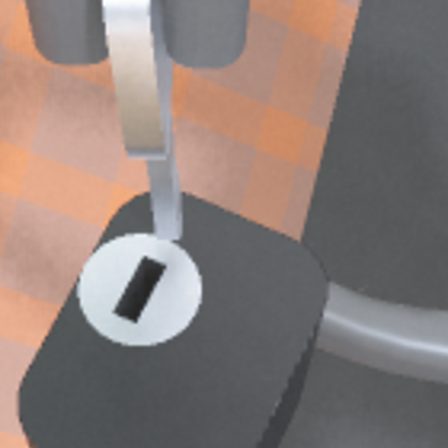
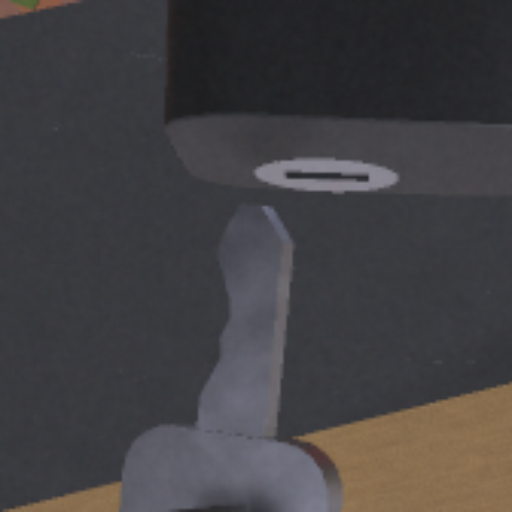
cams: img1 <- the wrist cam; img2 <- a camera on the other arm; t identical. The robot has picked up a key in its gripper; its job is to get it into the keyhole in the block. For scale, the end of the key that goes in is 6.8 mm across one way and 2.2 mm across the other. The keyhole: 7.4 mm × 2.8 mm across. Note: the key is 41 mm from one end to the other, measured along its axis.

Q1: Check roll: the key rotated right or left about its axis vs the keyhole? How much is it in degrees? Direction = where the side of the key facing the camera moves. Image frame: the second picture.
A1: Left, 24.3°

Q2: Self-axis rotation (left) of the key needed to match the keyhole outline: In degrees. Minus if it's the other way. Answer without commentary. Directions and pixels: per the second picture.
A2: -24.3

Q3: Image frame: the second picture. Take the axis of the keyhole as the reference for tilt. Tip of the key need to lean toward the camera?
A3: No

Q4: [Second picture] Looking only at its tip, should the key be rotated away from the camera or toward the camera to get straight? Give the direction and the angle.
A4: Away from the camera, 6.7°
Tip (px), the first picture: [171, 229]
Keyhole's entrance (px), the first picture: [139, 289]
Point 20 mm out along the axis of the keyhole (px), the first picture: [132, 184]
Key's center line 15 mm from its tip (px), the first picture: [158, 128]
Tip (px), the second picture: [256, 205]
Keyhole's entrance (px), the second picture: [327, 175]
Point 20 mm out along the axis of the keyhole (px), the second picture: [323, 398]
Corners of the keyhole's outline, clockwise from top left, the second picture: [284, 170], [369, 173], [368, 180], [285, 177]
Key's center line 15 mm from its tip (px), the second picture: [241, 373]
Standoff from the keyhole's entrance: 3 mm
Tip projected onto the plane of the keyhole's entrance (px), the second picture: [257, 171]
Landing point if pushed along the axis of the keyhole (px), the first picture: [171, 244]

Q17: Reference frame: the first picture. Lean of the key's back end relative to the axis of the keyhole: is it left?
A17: Yes
